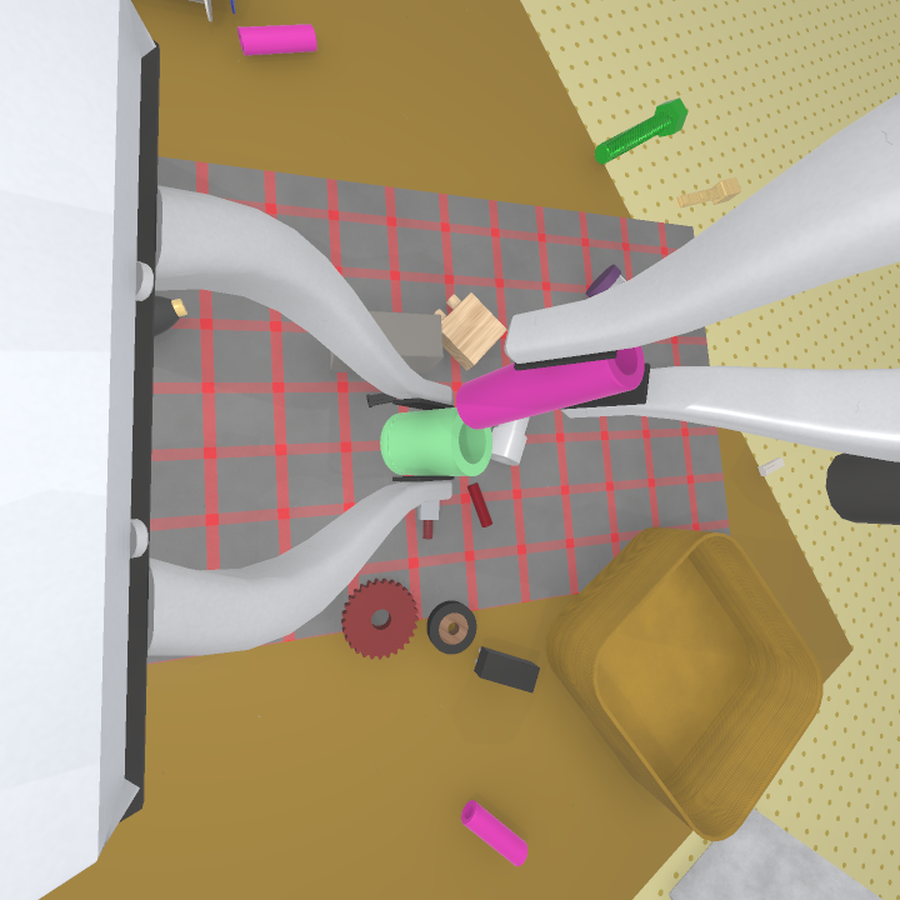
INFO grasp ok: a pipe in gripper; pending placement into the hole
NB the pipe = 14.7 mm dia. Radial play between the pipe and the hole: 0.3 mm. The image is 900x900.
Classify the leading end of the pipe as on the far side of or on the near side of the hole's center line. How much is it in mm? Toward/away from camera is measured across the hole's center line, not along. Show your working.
Tip at [476, 405], hole at [472, 441]
Gap along the axis ≈ 10.7 mm
Pushed straight in, it lands at [448, 407]
Its miss has a component of 22.5 px to the near side
Scale that way ≈ 1.9 px/mm
Offset = 22.5 / 1.9 = 11.8 mm
So: Near side, 11.8 mm
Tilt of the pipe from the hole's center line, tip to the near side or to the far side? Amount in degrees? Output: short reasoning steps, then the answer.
If it were straight, the pipe would be seen about 55° from end-on
It's seen about 41° from end-on
Its rear end leans 55 - 41 = 14° to the near side, so its tip points to the far side
So: Far side, 14°
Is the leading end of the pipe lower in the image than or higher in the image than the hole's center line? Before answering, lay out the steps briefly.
Tip at [476, 405], hole at [472, 441]
Gap along the axis ≈ 10.7 mm
Pushed straight in, it lands at [448, 407]
Its miss has a component of 34.7 px toward the top of the picture
Scale that way ≈ 3.12 px/mm
Offset = 34.7 / 3.12 = 11.1 mm
So: Higher
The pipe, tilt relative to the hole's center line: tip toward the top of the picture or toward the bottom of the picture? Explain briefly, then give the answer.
Tip at [476, 405]
50 mm back along its center line: [624, 355]
If it were straight, that would be at [653, 387]
The difference has a component of 30.2 px toward the top of the picture
At about 4.59 px/mm, that's 30.2 / 4.59 = 6.6 mm
Its rear end leans asin(6.6 / 50) = 8° that way, so its tip points toward the bottom of the picture
So: Down
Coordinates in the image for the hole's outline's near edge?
[458, 442]
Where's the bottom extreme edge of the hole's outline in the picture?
[474, 463]
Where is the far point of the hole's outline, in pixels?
[485, 439]
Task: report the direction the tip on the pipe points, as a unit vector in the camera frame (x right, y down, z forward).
[-0.59, 0.14, 0.80]
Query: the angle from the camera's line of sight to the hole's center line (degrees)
54°
